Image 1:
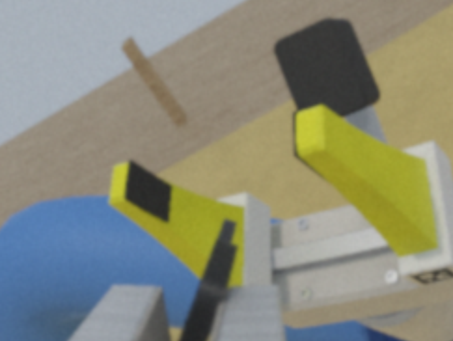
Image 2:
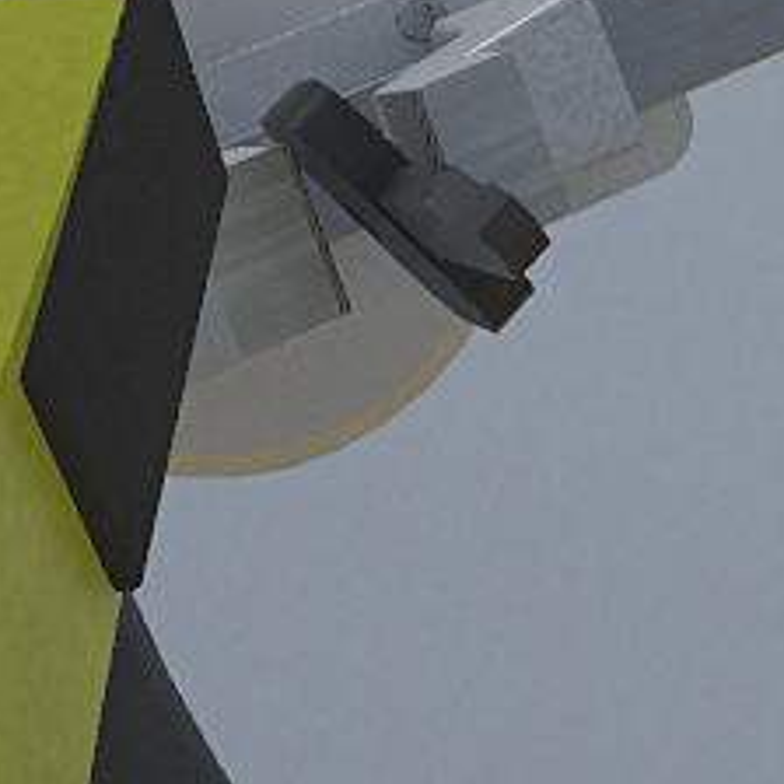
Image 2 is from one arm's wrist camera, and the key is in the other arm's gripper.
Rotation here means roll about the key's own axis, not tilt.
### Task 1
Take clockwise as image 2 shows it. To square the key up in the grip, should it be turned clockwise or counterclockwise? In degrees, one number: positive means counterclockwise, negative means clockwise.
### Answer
-25

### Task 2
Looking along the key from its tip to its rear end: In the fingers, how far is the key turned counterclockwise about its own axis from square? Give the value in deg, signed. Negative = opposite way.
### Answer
25

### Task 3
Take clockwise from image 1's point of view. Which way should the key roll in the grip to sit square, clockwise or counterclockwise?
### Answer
counterclockwise

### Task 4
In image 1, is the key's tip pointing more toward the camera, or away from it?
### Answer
away

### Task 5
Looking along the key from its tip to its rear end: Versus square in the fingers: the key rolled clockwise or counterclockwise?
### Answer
counterclockwise
